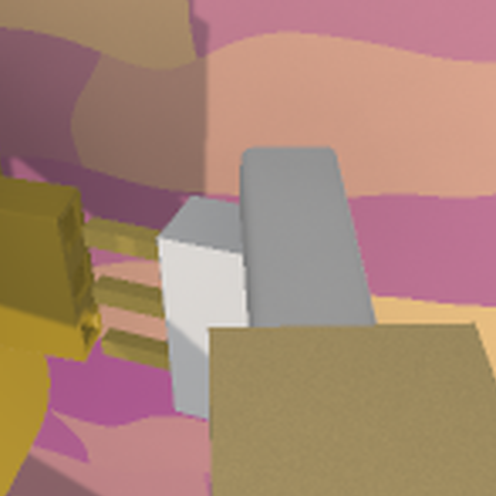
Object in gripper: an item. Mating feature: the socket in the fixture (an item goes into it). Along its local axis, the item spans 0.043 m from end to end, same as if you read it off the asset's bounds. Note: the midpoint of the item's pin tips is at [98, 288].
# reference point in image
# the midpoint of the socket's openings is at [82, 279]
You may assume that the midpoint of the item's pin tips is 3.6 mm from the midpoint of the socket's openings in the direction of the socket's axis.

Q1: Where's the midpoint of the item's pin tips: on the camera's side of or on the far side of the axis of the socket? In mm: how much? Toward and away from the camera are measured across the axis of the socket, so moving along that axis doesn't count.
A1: camera's side, 0.9 mm

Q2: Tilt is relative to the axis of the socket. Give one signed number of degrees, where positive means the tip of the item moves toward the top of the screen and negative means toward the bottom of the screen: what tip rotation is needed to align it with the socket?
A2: -3

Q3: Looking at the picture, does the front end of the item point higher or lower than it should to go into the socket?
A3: higher

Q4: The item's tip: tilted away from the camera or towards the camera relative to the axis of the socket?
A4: away

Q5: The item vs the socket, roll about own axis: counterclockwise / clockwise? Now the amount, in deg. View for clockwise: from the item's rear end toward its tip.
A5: clockwise, 4°

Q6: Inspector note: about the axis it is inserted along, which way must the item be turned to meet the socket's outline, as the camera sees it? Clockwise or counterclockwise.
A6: counterclockwise

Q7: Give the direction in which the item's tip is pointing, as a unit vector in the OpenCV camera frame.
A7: [-0.92, -0.23, 0.31]

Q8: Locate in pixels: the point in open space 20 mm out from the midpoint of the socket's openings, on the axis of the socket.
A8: [189, 298]

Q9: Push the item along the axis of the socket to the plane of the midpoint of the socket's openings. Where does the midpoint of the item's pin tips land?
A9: [79, 285]

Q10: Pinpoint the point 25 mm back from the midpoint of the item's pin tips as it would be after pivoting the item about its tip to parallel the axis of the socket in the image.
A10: [235, 312]

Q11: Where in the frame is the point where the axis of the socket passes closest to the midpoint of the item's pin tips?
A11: [100, 282]
